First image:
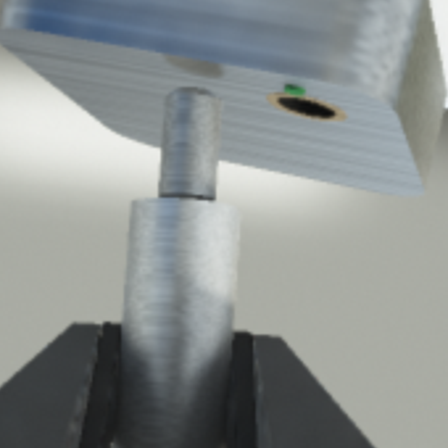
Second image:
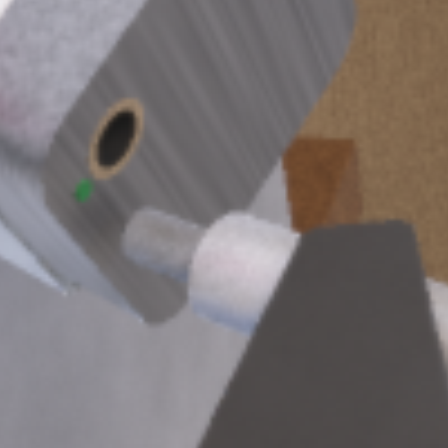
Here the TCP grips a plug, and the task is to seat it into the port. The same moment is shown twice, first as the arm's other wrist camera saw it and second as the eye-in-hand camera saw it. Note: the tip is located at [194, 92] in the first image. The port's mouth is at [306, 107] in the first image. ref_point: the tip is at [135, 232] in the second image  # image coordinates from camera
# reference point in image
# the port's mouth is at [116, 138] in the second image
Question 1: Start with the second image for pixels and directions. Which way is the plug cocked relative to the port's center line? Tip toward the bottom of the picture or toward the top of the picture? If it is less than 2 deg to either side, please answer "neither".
Down

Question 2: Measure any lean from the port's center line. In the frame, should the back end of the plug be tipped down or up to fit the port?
down

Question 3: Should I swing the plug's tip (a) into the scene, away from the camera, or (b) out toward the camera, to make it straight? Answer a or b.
b

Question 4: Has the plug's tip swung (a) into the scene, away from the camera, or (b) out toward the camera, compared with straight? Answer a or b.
a

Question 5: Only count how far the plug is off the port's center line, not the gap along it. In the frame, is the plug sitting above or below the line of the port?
Below

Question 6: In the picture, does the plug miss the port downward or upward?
It misses downward in the picture.

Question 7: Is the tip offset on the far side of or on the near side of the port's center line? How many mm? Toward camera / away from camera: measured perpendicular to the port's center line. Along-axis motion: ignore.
8.4 mm to the far side

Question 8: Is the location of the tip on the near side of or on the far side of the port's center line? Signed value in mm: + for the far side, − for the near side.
8.4
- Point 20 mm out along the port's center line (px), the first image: [255, 306]
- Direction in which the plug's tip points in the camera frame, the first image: [0.07, -0.99, 0.08]
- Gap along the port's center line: 1.8 mm
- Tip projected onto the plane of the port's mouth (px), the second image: [120, 224]
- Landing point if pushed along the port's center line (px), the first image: [199, 74]
